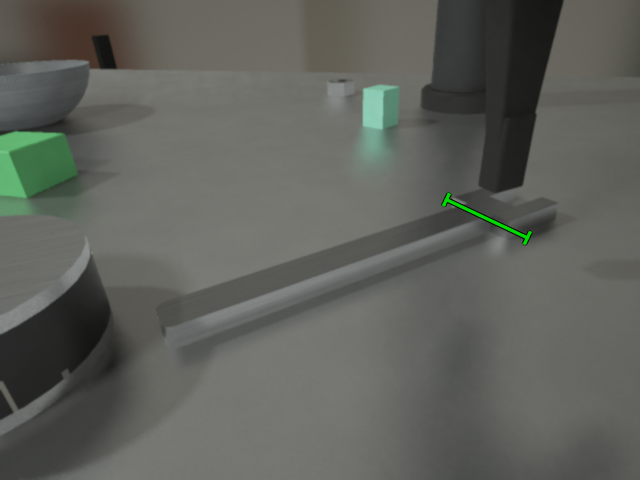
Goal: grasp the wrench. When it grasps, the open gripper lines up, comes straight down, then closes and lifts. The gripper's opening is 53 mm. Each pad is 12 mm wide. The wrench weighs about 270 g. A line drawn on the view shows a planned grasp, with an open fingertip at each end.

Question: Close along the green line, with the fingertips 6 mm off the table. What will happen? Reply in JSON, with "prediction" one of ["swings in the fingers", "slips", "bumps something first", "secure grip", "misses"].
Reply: {"prediction": "secure grip"}

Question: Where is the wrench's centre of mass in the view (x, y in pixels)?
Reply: (398, 244)
